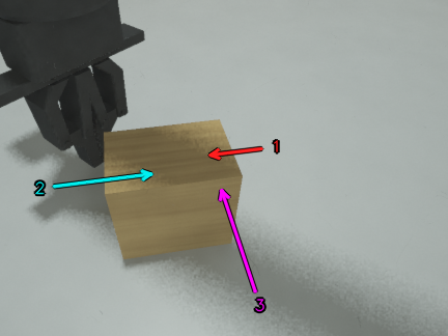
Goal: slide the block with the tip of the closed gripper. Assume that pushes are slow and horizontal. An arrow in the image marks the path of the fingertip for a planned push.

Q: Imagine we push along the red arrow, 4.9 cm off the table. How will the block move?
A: It slides along with almost no turn.

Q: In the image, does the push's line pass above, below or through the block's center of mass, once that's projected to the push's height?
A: Through it

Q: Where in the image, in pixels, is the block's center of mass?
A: [170, 190]

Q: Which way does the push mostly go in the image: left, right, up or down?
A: left

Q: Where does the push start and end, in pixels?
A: From [261, 148] to [210, 155]
